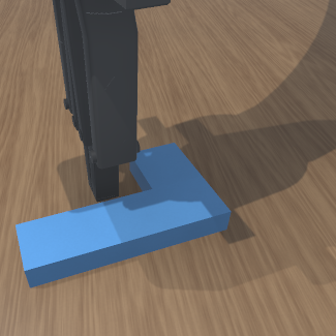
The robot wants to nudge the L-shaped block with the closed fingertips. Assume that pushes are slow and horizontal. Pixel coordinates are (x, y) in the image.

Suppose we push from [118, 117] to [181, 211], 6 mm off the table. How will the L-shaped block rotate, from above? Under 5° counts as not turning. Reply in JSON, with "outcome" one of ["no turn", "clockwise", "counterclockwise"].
{"outcome": "clockwise"}
